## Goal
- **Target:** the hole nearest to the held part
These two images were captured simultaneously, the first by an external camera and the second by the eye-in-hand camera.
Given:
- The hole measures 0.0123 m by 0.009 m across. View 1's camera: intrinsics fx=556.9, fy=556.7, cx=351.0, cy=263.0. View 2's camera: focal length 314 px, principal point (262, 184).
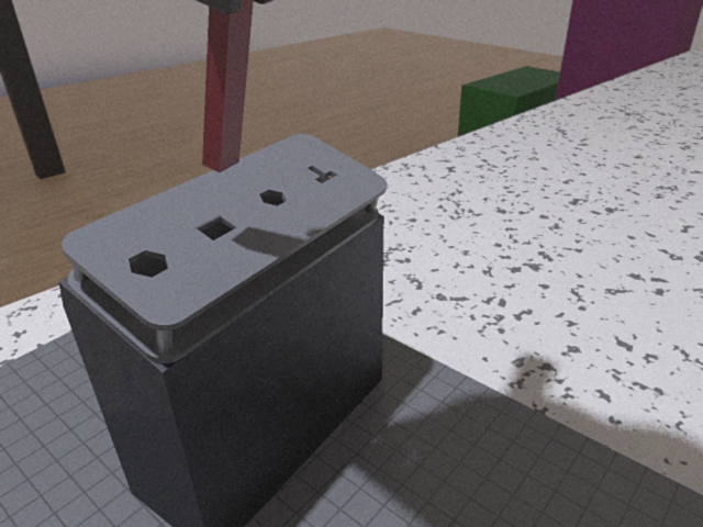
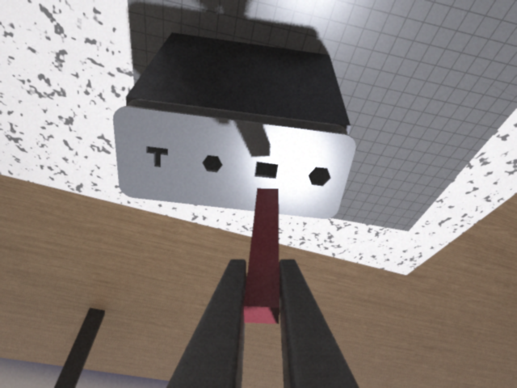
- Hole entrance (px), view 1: (217, 227)
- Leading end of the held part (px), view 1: (220, 163)
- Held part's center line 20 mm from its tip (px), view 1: (224, 109)
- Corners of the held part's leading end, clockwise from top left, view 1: (202, 164), (222, 154), (239, 162), (219, 173)
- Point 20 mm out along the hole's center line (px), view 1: (220, 184)
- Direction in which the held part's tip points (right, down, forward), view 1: [-0.20, 0.76, 0.61]
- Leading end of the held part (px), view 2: (267, 194)
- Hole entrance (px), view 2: (266, 170)
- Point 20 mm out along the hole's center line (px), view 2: (266, 186)
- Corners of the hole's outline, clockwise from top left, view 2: (256, 162), (278, 164), (275, 178), (255, 175)
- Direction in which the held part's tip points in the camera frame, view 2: [0.04, -0.49, 0.87]
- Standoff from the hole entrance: 28.9 mm
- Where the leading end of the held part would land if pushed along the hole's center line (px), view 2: (267, 170)
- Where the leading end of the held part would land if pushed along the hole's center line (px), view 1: (216, 227)
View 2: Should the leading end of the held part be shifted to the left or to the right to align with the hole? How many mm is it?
Left, 0.4 mm
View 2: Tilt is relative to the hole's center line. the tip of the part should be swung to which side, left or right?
left
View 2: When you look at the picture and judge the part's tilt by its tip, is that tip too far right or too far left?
The tip is too far right.
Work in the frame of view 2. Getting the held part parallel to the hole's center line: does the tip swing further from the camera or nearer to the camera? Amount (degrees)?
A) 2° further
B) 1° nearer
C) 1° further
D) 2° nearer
A
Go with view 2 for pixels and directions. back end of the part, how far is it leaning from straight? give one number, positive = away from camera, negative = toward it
+2°
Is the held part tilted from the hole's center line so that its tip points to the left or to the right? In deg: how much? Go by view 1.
0°
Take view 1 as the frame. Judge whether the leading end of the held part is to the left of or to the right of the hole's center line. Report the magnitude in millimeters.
Left, 0.3 mm
